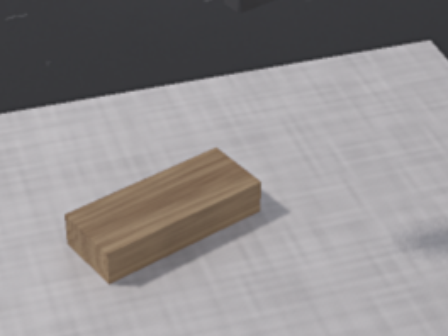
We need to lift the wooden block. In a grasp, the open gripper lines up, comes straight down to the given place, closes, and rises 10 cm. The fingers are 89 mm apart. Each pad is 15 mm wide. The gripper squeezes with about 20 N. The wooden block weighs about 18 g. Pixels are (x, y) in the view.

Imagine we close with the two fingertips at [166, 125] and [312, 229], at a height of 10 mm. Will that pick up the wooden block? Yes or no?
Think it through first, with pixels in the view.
Way in: clear.
The fingers overlap it by 4 mm from their tips.
Width at the pads: 28 mm
Once gripped, the pads press on it head-on.
Weight: about 18 g
Center of mass: [165, 212], 32 mm horizontally from the middle of where it's gripped
The pads can hold that.
Answer: Yes
